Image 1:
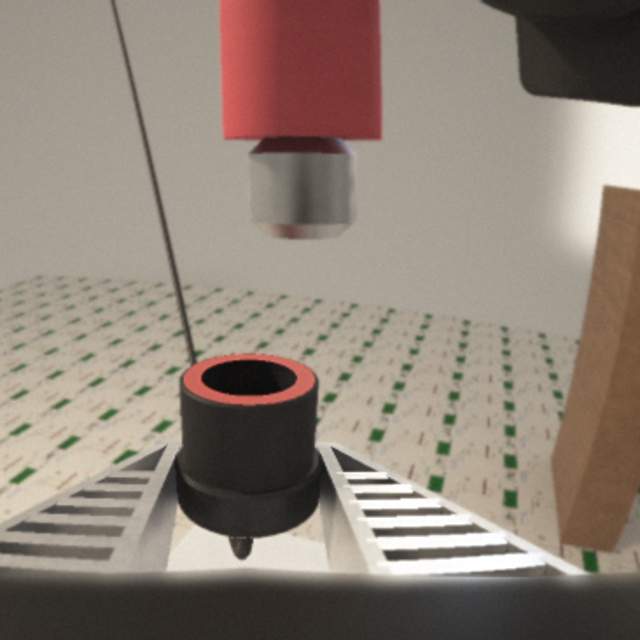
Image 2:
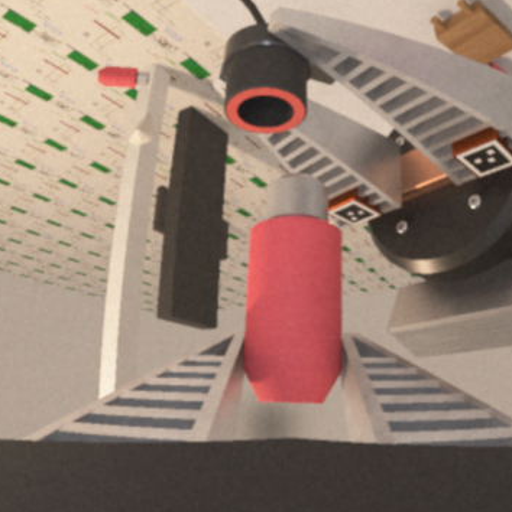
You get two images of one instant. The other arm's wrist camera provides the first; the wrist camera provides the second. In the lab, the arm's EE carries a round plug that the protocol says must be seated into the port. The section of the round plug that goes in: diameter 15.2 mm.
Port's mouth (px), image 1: x=248, y=376
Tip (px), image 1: x=302, y=234
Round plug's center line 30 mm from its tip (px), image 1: x=300, y=29
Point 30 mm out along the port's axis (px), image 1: x=249, y=192
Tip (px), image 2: x=297, y=182
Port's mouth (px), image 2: x=265, y=112
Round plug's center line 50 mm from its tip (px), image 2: x=291, y=386
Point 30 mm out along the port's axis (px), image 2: x=262, y=207
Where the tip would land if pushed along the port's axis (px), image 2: x=297, y=105
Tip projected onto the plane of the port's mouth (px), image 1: x=297, y=389

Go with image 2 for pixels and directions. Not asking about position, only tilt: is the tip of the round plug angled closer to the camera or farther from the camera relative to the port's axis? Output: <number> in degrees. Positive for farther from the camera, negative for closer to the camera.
-1

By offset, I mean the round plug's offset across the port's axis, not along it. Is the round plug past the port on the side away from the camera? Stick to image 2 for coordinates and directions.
No

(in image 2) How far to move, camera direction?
3.1 mm away from the camera.

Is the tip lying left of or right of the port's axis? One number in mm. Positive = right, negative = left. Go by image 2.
8.7

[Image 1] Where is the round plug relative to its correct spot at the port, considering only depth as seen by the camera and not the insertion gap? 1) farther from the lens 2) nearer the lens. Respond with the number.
2

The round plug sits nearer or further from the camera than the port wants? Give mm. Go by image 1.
Nearer, 4.8 mm.

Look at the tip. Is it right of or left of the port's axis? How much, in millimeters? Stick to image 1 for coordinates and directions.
Right, 7.9 mm

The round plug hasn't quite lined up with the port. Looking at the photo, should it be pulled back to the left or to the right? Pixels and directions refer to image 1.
It should be pulled back to the left.
